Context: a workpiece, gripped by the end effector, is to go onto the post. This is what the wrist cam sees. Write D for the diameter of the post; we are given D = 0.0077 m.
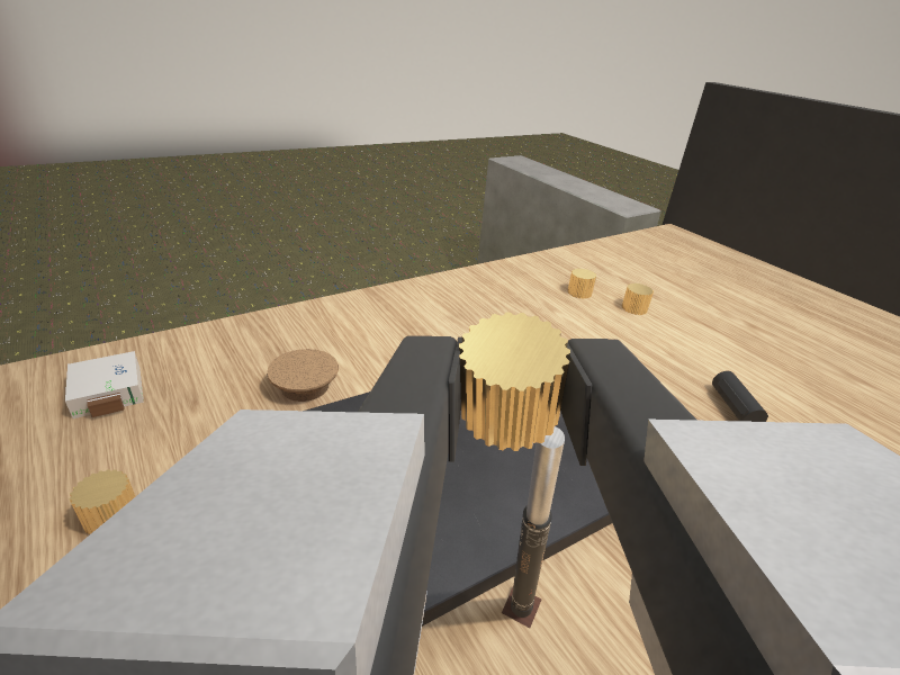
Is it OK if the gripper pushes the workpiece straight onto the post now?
No. Shift the workpiece 12 mm to the right and 7 mm away from the viewer. Then guide it straight on.
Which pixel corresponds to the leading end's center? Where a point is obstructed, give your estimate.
[509, 409]
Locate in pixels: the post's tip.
[550, 436]
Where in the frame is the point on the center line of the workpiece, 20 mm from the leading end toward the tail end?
[513, 353]
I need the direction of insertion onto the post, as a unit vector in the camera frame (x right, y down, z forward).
[0.02, 0.72, 0.70]
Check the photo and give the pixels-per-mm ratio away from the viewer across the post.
2.9
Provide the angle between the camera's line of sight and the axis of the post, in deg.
36°
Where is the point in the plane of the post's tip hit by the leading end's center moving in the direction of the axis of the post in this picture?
[506, 452]
